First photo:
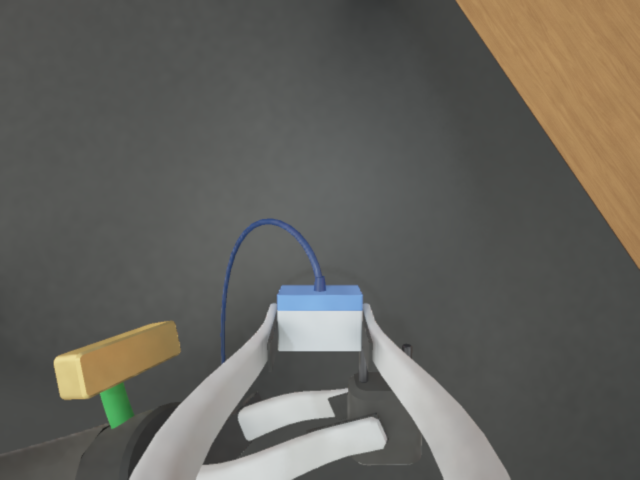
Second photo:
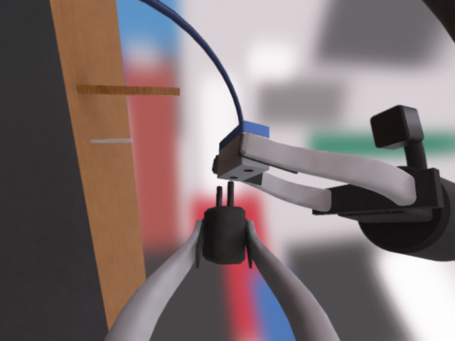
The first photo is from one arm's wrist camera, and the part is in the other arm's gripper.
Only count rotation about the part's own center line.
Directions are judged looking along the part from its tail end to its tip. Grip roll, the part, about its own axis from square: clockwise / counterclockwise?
Clockwise

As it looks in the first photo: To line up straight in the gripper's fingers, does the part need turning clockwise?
Yes

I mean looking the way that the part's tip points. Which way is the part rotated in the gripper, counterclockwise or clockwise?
Clockwise

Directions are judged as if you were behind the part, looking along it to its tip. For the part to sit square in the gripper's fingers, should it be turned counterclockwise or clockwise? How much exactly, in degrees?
Counterclockwise, 23.6°
